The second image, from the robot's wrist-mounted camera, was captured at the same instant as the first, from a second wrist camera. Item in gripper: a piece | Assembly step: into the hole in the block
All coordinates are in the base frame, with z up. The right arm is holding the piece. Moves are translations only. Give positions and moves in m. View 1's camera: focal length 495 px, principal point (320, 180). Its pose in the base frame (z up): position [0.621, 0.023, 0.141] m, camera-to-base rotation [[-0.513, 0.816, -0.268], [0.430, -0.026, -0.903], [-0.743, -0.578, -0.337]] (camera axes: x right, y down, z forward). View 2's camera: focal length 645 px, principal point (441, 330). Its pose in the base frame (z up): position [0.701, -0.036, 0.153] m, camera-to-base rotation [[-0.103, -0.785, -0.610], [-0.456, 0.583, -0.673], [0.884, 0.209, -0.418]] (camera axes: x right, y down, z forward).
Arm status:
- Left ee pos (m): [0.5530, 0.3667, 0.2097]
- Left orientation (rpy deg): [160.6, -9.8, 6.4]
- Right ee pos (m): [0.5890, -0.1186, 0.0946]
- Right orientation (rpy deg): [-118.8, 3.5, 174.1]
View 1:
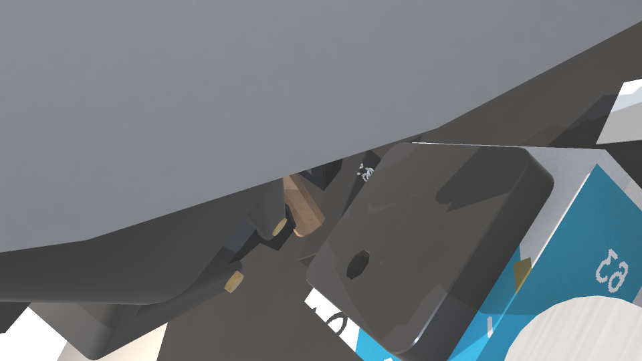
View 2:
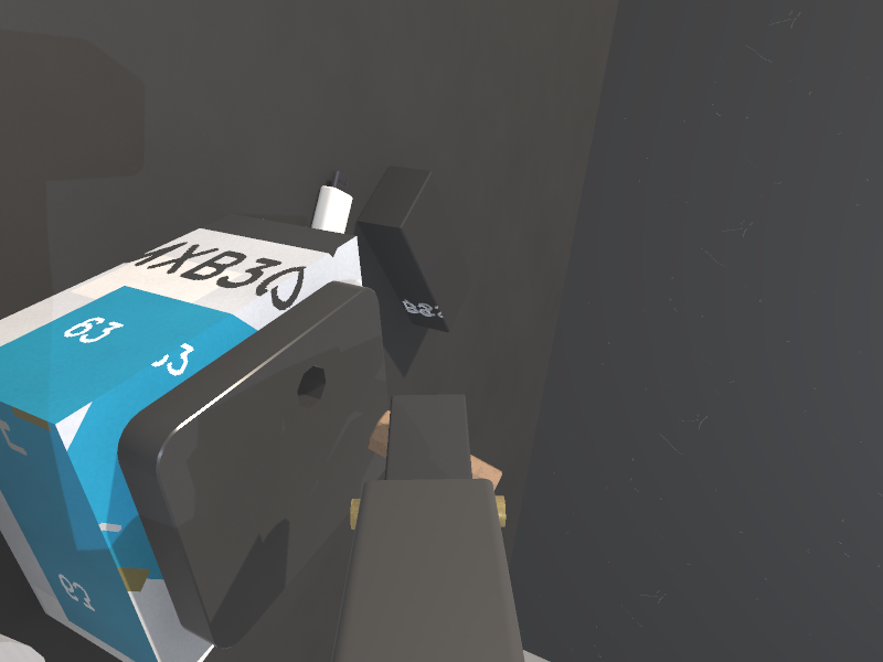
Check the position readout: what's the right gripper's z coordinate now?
0.0946
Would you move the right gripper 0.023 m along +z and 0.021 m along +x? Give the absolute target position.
[0.6100, -0.1186, 0.1176]
